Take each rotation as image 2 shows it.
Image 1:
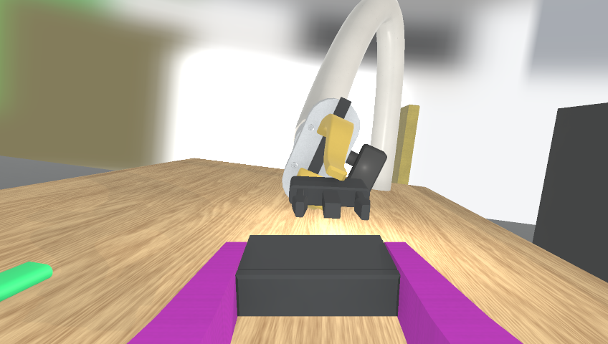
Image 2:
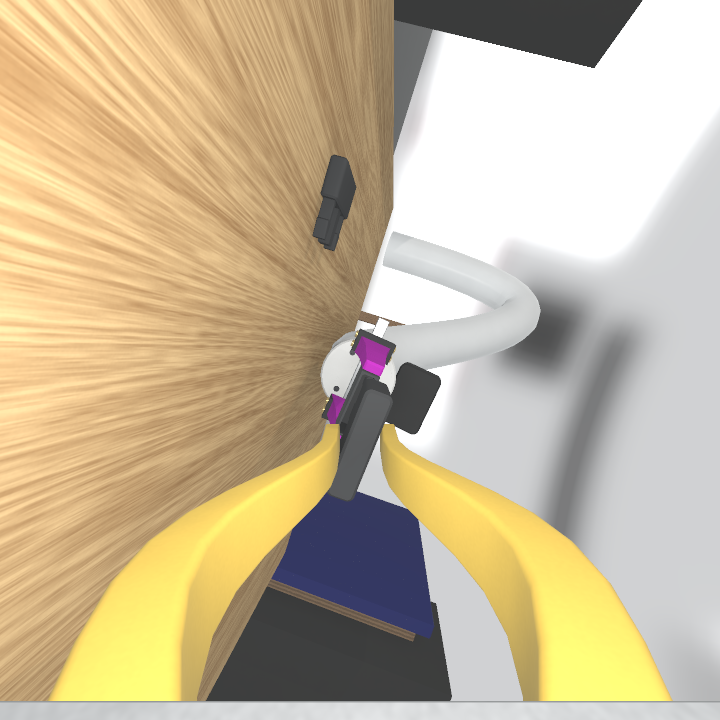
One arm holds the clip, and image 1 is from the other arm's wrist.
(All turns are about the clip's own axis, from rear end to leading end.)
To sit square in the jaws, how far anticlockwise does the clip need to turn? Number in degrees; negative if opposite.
+21
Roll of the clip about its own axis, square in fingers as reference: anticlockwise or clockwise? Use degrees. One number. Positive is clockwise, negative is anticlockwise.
+21
